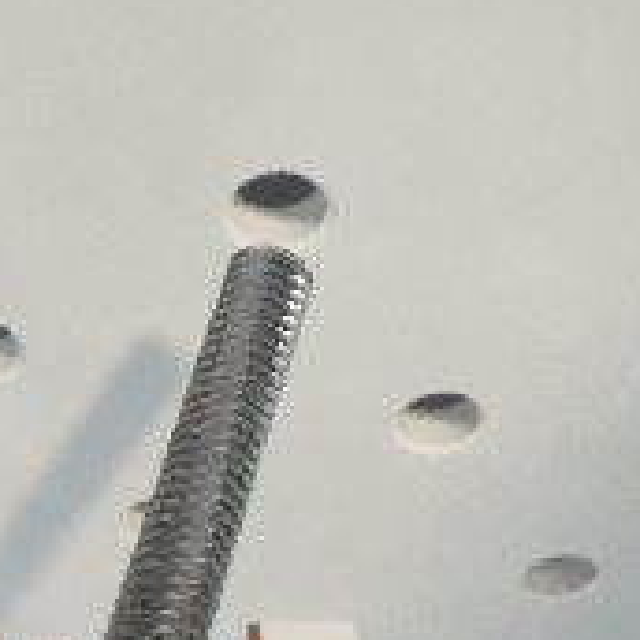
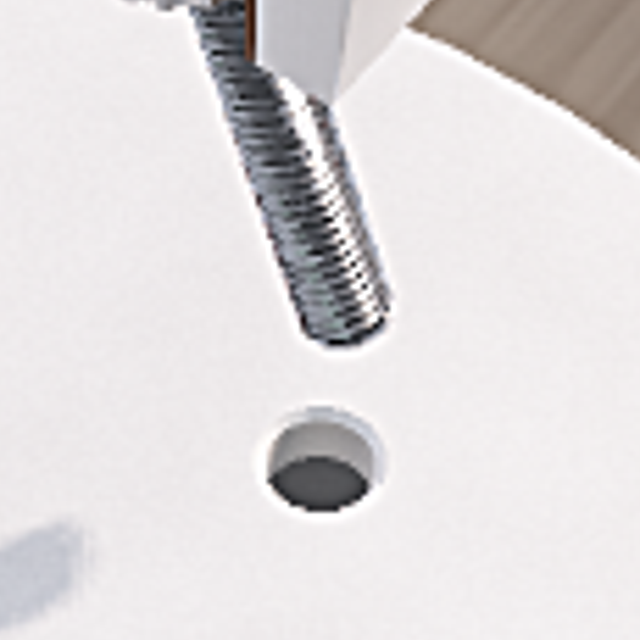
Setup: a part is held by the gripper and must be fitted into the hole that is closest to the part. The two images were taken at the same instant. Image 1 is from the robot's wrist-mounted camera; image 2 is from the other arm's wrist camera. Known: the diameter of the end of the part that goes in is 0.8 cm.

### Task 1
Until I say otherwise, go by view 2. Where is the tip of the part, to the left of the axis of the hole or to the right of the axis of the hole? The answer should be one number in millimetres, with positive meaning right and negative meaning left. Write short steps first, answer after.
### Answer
Tip at (348, 316), hole at (320, 460)
Gap along the axis ≈ 13.0 mm
Pushed straight in, it lands at (343, 411)
Its miss has a component of 21.4 px right
Scale that way ≈ 12.03 px/mm
Offset = 21.4 / 12.03 = 1.8 mm
=> 1.8

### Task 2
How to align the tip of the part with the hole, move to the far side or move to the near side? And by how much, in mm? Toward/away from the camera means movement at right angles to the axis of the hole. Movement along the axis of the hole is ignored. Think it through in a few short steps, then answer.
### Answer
View 2: tip at (348, 316), hole at (320, 460)
View 1: tip at (272, 272), hole at (278, 215)
Let g be the gap along the axis, d the offset away from view 2's camera, and s the offset to the right in view 2
s ≈ 1.8 mm
In view 2 it looks 11.7 mm out along the axis: 0.58 g + 0.82 d = 11.7
In view 1 it looks 4.9 mm out along the axis: 0.68 g - 0.65 d - 0.34 s = 4.9
Solving: g = 13.0 mm, d = 5.1 mm
=> Near side, 5.1 mm

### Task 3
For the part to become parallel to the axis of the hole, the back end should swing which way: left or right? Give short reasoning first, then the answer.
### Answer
Tip at (348, 316)
20 mm back along its center line: (290, 145)
If it were straight, that would be at (356, 157)
The difference has a component of 67.2 px left
At about 13.09 px/mm, that's 67.2 / 13.09 = 5.1 mm
Its back end leans asin(5.1 / 20) = 15° that way, so its tip points right
=> Right

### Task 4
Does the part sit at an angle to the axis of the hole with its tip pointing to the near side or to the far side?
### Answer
Near side
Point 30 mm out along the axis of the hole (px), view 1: (289, 459)
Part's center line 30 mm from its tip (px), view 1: (183, 553)
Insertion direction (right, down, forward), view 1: [0.02, -0.81, 0.59]
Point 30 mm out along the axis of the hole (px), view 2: (329, 233)
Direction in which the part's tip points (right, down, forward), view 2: [0.27, 0.64, 0.72]
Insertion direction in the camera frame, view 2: [0.02, 0.59, 0.81]
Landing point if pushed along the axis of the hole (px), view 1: (268, 173)

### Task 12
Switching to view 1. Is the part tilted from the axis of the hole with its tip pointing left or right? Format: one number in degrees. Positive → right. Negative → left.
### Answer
15

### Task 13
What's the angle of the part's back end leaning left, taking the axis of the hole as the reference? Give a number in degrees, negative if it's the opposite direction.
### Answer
15
